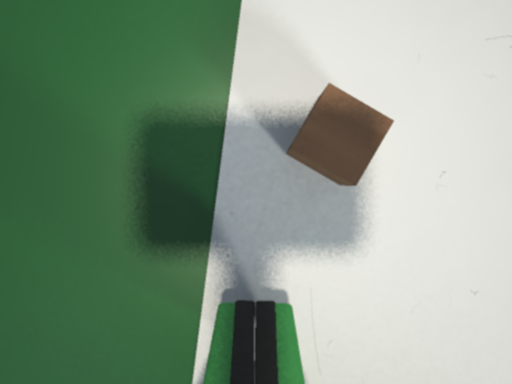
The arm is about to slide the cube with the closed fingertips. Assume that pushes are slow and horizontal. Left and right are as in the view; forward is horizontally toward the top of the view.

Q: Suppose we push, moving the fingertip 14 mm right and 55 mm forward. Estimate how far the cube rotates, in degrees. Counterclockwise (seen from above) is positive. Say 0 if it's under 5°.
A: -18

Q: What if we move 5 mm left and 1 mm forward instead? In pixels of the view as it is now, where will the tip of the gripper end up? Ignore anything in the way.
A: (238, 325)

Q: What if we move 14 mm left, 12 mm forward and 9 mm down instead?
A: (213, 283)
